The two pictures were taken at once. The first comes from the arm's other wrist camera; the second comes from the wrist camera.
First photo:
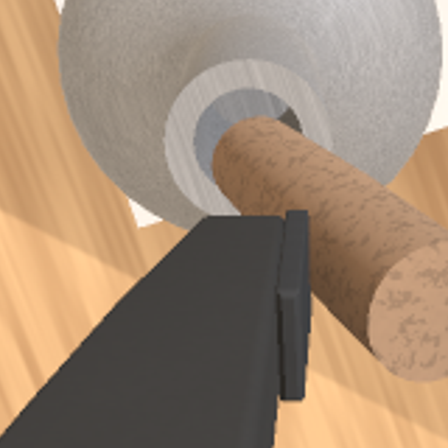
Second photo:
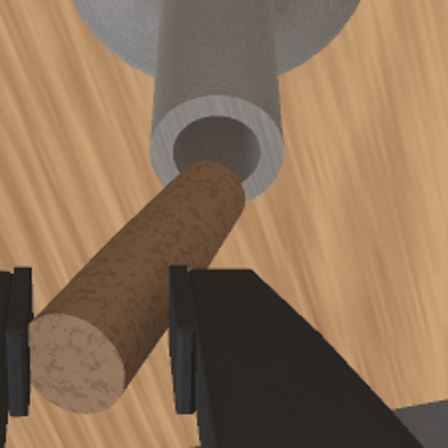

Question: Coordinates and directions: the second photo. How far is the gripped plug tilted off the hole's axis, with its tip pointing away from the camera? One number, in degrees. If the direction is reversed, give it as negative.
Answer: 8
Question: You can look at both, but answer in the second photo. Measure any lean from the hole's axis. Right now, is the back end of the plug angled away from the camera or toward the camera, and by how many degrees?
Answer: Toward the camera, 8 degrees
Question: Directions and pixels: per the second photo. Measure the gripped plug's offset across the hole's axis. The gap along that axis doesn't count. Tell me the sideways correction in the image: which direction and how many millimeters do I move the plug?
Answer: Right, 1 mm
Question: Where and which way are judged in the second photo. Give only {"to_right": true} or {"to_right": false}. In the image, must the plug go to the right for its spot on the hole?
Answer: {"to_right": true}
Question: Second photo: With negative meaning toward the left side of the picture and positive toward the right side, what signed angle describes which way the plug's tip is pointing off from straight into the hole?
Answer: +20°
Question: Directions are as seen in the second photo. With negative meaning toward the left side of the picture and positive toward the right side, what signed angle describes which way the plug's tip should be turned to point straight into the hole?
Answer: -20°
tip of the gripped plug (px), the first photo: (255, 160)
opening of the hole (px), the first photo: (248, 142)
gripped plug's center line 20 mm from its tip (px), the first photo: (332, 225)
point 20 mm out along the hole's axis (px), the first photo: (247, 181)
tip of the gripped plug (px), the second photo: (210, 194)
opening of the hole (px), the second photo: (216, 153)
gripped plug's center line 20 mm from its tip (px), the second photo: (151, 266)
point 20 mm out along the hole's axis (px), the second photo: (216, 242)
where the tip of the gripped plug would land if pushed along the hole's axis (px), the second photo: (210, 152)
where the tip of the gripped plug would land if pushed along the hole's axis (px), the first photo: (256, 142)
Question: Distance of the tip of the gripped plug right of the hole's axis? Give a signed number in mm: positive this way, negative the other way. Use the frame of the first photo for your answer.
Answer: 1
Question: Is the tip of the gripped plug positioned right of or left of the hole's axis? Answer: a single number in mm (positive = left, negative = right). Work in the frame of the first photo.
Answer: -1
